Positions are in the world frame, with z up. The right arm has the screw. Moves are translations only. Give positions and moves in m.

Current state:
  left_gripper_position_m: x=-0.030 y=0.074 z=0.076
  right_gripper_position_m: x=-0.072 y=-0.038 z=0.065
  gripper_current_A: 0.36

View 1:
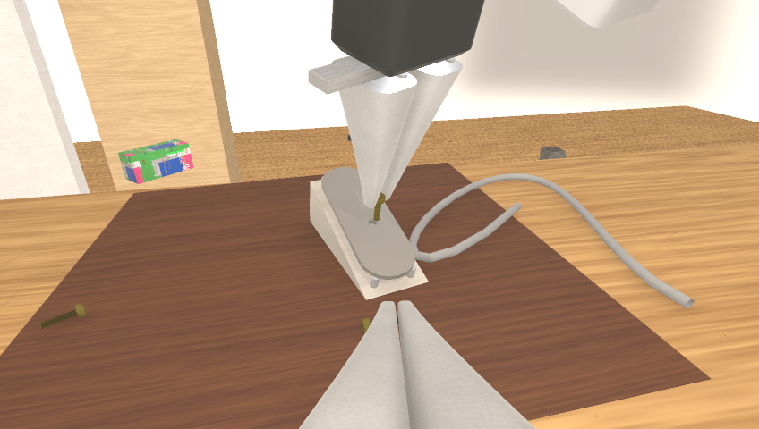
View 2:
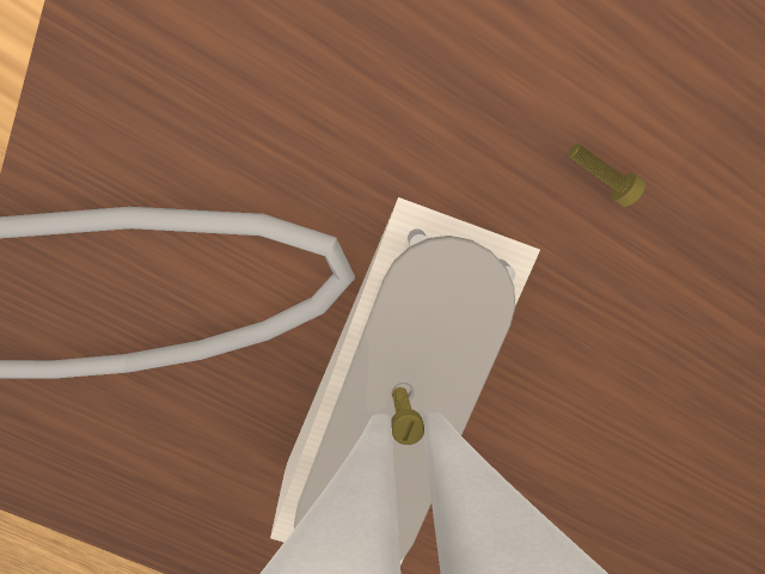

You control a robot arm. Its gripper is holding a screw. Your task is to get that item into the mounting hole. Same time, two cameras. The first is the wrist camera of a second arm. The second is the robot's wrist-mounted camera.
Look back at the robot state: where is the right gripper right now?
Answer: x=-0.072 y=-0.038 z=0.065

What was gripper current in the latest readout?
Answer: 0.36 A
